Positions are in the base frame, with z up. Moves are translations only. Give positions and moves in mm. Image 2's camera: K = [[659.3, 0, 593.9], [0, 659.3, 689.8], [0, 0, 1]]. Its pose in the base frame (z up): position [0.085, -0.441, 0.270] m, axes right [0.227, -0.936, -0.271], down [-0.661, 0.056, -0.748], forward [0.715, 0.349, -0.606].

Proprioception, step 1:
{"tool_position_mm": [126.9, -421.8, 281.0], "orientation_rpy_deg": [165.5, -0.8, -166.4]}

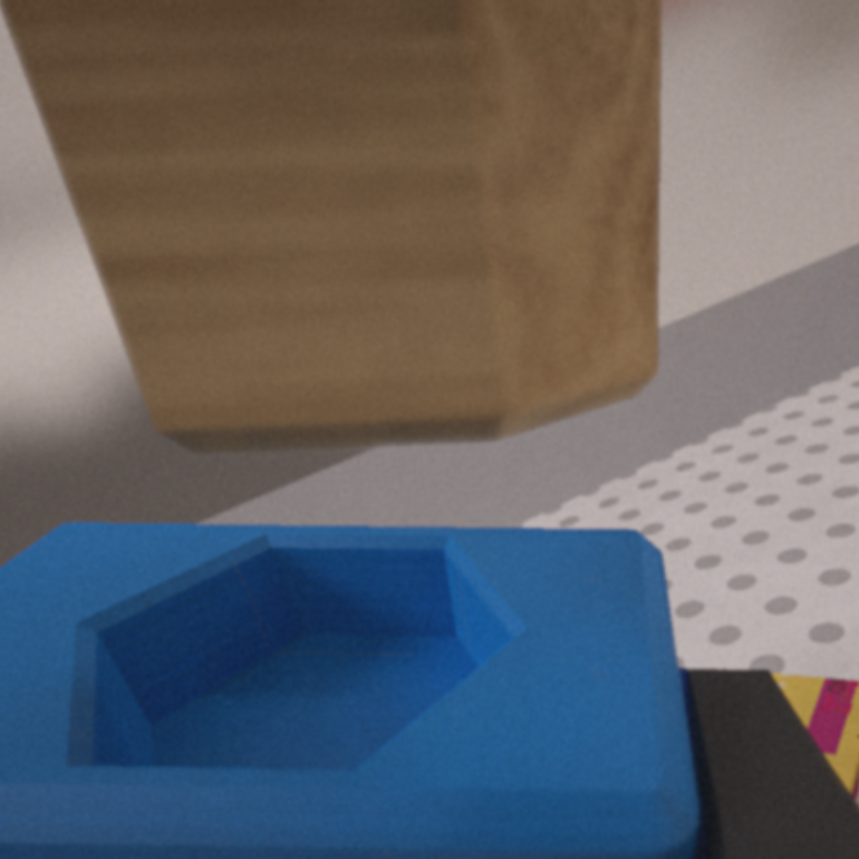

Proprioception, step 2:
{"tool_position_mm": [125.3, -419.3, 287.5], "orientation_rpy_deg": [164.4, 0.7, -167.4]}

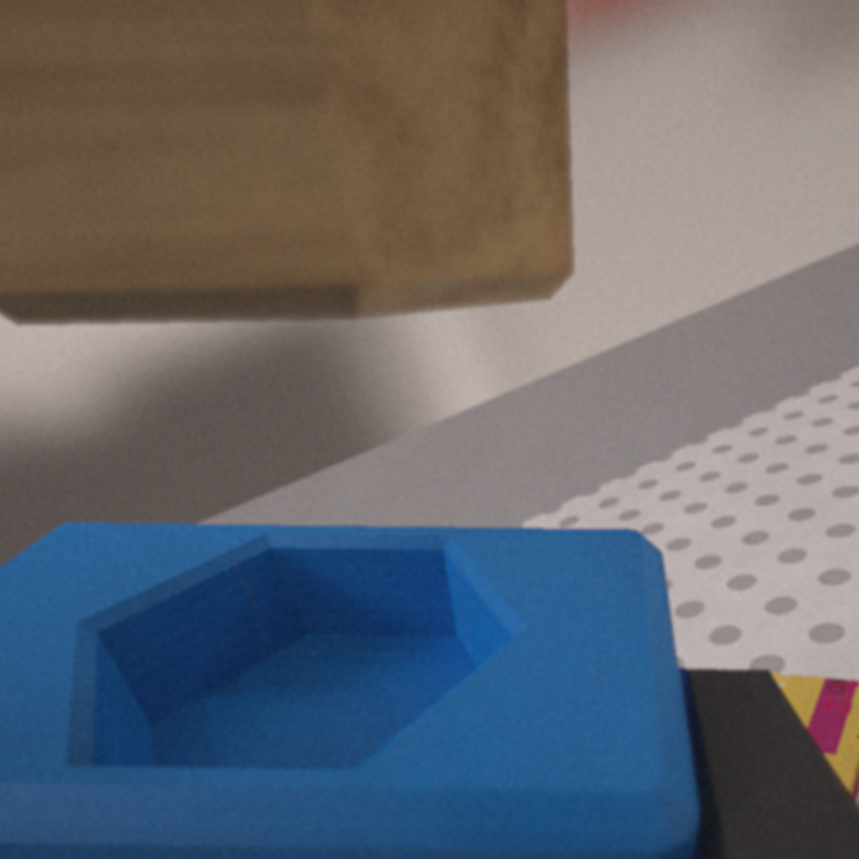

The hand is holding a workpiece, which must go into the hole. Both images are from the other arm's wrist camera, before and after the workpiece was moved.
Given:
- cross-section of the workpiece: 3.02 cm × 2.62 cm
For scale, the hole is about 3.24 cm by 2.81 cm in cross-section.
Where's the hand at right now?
[125.3, -419.3, 287.5]

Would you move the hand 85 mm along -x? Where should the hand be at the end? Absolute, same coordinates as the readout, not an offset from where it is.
[40.3, -419.3, 287.5]
